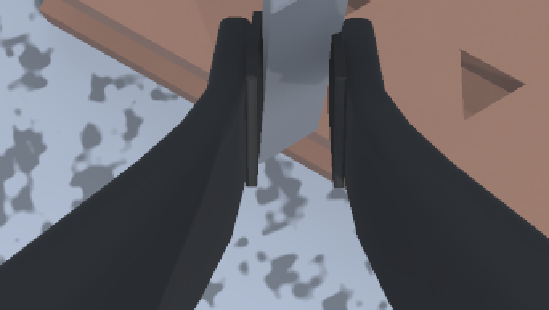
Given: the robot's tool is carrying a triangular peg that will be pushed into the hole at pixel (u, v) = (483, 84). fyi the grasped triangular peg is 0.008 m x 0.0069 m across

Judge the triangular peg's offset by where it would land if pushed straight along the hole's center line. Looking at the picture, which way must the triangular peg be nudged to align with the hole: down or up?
Up
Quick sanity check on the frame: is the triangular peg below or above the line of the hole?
Below
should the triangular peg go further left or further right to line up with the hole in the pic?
further right
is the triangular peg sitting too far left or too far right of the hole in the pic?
too far left
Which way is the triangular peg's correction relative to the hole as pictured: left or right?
Right
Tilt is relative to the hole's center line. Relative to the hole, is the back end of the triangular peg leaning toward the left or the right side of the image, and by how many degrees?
Toward the right side, 3 degrees
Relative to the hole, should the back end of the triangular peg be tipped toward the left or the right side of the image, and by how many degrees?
Toward the left side, 3 degrees
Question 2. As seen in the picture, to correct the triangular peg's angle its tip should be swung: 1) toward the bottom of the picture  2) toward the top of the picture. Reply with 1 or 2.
2
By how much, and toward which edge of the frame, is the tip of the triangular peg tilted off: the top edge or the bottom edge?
5° toward the bottom edge
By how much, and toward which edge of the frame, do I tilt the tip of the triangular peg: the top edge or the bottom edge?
5° toward the top edge
